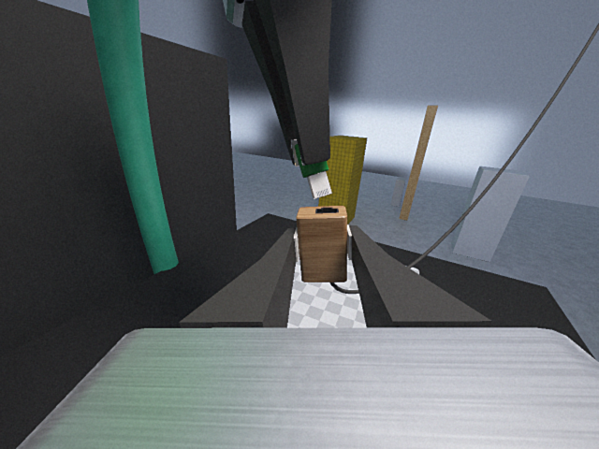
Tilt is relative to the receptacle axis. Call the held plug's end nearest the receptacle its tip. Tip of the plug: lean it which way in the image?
Left
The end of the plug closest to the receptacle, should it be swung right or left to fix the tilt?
It should be swung left.
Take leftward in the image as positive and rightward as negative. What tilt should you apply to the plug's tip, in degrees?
14°
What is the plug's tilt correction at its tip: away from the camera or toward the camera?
The tip needs 14° away from the camera.
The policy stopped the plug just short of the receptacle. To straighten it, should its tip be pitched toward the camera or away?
Its tip should be pitched away from the camera.
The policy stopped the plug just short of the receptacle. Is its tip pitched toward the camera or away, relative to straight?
Its tip is pitched toward the camera.
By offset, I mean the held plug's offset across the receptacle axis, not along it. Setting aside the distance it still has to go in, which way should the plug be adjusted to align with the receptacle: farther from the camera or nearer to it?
Nearer
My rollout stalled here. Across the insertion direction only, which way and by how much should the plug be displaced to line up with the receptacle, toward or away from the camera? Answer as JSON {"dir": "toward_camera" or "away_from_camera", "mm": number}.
{"dir": "toward_camera", "mm": 13.9}
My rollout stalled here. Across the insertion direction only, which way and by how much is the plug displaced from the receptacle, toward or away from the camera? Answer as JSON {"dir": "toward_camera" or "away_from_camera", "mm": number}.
{"dir": "away_from_camera", "mm": 13.9}
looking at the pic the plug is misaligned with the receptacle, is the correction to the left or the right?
to the right
